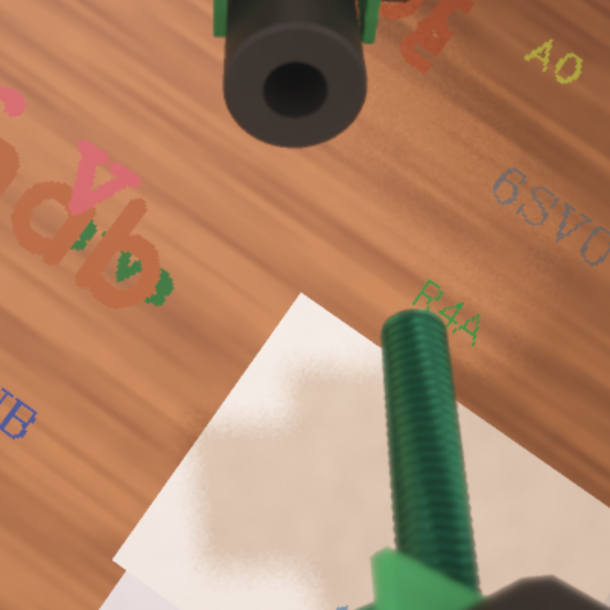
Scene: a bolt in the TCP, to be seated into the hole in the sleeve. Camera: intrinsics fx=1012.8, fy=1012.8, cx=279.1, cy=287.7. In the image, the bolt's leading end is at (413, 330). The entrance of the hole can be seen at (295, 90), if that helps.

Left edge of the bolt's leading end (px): (380, 332)
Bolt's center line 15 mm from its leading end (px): (430, 499)
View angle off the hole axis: 31.6 degrees
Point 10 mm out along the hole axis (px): (298, 156)
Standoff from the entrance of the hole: 24 mm
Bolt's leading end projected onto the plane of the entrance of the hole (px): (383, 143)
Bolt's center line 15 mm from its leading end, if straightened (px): (439, 497)
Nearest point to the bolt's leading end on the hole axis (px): (304, 274)

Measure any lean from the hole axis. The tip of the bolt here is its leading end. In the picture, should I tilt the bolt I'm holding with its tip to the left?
Yes

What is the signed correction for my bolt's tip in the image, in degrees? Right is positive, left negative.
-2.4°

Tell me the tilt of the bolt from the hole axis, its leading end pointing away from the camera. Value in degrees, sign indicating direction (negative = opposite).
-0.8

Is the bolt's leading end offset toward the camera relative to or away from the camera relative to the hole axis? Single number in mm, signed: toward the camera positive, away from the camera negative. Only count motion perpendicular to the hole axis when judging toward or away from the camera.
-7

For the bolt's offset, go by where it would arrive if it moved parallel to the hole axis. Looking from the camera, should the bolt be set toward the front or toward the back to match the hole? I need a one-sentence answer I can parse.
It should be set toward the front.
